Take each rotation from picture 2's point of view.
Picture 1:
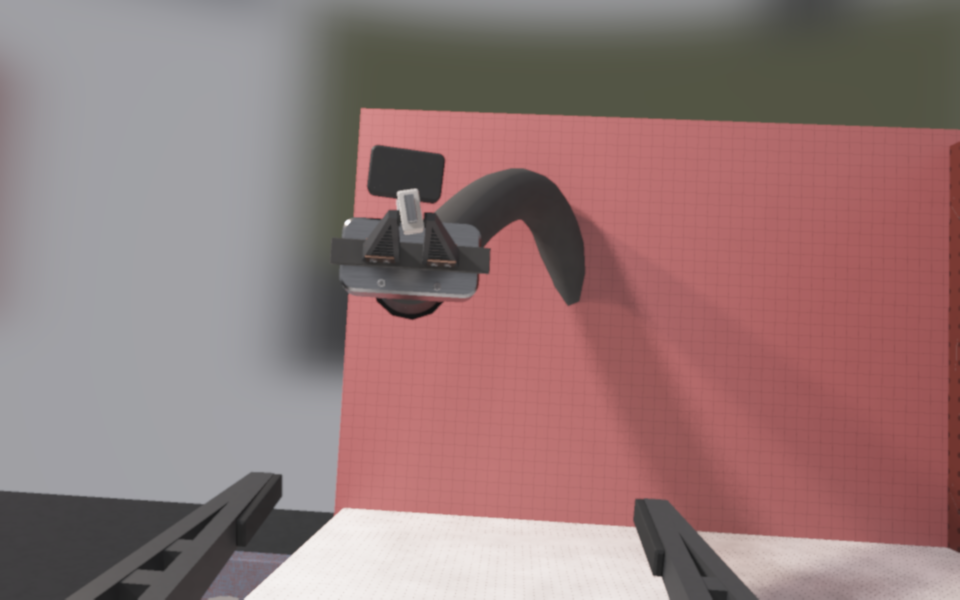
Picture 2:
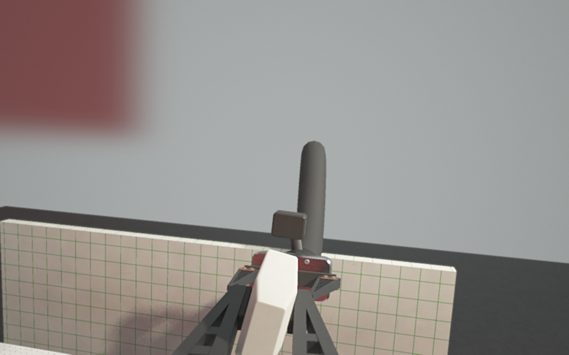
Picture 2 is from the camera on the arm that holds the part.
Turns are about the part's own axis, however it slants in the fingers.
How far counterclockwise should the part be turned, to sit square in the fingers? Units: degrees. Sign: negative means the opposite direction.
12
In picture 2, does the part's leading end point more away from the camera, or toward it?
Away
